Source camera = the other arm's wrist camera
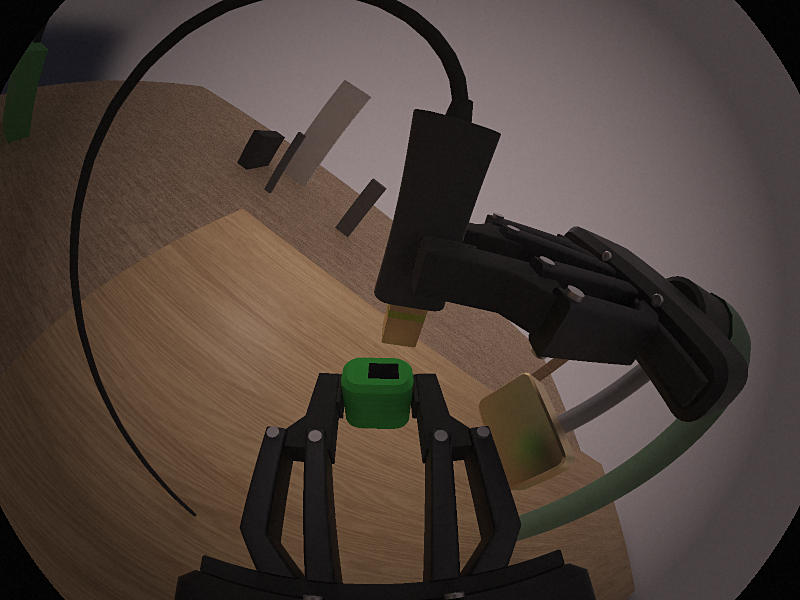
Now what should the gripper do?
Swing the grasped piece's rear end 9 degrees left and 5 degrees away from the camera, pivoting on its tip. Move the grasped piece 0.49 cm left and 0.29 cm away from the camera. Then slide it straight in.
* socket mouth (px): (383, 370)
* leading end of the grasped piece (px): (398, 337)
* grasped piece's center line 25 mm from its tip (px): (416, 273)
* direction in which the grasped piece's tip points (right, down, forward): [-0.21, 0.81, 0.54]
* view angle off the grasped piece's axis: 50 degrees
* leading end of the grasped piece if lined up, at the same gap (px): (384, 331)
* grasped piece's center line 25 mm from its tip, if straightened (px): (402, 269)
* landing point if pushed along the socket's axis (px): (396, 376)
